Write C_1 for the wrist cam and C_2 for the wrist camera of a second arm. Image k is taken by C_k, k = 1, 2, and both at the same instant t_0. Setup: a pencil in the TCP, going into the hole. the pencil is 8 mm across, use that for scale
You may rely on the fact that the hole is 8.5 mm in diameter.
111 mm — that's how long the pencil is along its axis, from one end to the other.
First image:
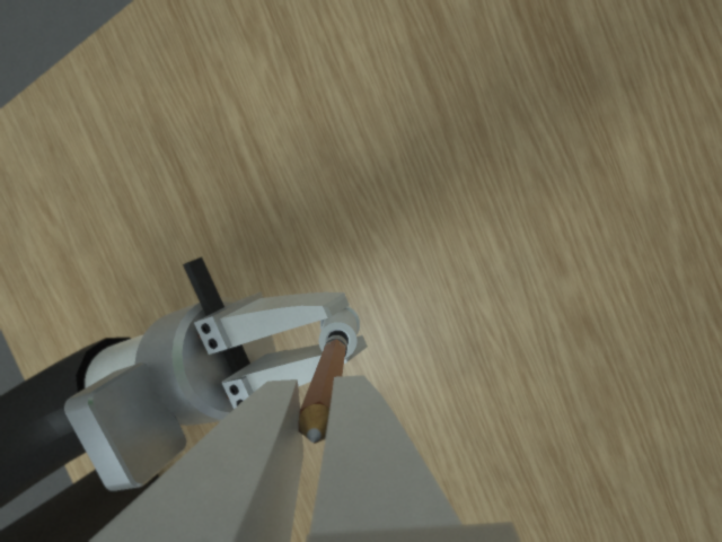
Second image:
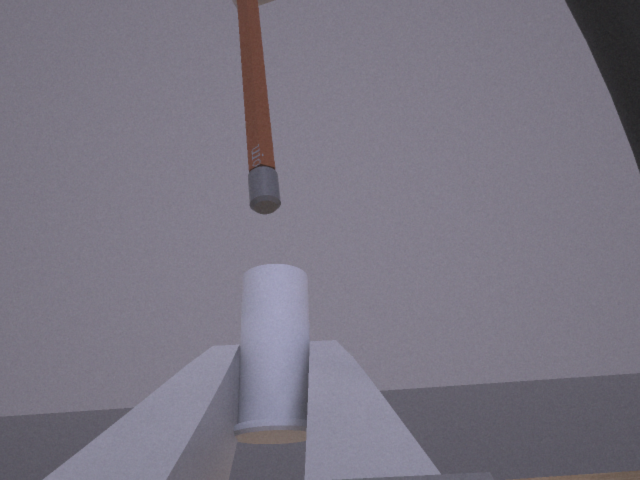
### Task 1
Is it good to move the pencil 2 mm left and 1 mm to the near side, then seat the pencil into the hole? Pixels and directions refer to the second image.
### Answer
Not yet. That move goes the wrong way. Tilt the pencil's tail end 5° right and 2° to the near side, pivoting on its leading end. Move the pencil 2 mm right and 1 mm to the near side. Then slide it straight in.
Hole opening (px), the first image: (337, 341)
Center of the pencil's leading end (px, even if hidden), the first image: (336, 345)
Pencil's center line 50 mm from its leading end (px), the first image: (329, 372)
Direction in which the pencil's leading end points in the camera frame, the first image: [-0.01, -0.01, 1.00]
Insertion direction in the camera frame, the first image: [-0.01, -0.10, 0.99]
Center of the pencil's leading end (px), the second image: (265, 207)
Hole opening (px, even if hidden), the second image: (275, 278)
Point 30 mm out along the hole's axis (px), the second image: (275, 174)
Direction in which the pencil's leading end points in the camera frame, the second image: [0.13, 0.84, -0.52]
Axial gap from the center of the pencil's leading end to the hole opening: 21 mm
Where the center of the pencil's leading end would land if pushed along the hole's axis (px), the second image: (264, 281)
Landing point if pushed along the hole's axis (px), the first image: (338, 333)
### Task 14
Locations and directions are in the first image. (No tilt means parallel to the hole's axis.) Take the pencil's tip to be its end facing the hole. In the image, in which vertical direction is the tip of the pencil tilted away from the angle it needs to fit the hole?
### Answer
Down
